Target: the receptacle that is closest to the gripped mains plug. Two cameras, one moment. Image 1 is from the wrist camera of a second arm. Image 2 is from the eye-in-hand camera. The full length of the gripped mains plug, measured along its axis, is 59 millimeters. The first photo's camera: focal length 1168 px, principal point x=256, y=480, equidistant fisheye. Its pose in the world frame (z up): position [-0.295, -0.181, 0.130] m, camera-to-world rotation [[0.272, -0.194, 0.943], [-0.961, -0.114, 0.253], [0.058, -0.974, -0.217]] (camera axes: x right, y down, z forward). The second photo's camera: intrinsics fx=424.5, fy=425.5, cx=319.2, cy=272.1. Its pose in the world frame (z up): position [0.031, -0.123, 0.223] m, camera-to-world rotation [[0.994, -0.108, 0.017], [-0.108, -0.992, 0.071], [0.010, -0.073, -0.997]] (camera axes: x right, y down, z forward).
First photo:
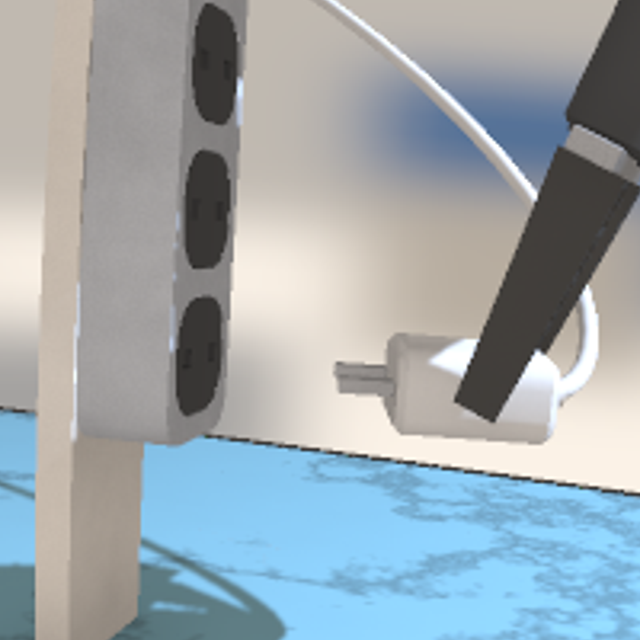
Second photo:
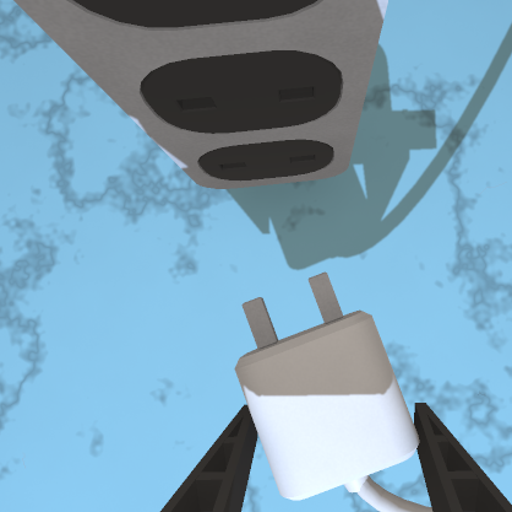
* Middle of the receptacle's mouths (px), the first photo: x=200, y=355
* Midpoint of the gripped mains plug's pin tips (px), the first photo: x=335, y=376
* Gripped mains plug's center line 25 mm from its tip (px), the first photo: x=424, y=383
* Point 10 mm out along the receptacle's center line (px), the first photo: x=234, y=358
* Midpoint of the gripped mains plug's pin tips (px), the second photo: x=284, y=287
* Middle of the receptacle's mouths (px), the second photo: x=268, y=162
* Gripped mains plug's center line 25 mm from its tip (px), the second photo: x=312, y=362
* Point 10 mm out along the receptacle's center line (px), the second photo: x=271, y=194
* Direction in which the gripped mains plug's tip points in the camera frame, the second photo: [-0.36, -0.93, 0.06]
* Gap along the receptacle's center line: 39.5 mm
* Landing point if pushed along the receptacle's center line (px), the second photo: x=271, y=165
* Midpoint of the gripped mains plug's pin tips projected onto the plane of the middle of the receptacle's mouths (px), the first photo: x=201, y=364
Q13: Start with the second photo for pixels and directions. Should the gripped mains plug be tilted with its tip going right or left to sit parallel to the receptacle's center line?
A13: Right
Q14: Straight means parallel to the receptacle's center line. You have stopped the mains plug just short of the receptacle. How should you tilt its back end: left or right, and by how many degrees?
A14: Left, 15°
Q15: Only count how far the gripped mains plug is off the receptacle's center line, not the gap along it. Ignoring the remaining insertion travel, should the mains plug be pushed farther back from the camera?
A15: No.
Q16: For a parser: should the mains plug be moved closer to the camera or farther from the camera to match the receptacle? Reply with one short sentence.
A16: It should be moved closer to the camera.
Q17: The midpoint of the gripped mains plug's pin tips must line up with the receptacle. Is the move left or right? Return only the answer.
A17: Left
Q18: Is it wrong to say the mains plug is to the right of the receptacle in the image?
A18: No
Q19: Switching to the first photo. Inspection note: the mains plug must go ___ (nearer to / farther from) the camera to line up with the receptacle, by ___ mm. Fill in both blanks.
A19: Nearer to, 1.3 mm
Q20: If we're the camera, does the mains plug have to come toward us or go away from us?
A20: toward us
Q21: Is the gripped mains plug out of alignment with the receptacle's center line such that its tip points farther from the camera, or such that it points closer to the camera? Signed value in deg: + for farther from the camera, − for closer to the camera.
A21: -15
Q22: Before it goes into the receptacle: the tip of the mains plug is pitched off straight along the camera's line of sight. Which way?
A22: Toward the lens
